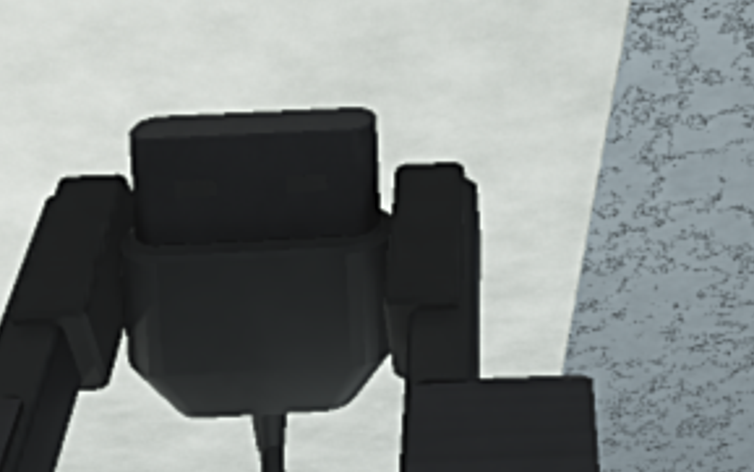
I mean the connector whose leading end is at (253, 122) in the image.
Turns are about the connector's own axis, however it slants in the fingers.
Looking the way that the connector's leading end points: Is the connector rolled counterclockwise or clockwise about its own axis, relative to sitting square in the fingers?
Clockwise
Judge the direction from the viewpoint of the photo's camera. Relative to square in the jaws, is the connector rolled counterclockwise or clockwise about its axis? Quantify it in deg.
Counterclockwise, 2°
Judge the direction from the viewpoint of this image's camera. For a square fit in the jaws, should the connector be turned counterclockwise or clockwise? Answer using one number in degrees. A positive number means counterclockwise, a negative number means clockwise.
-2
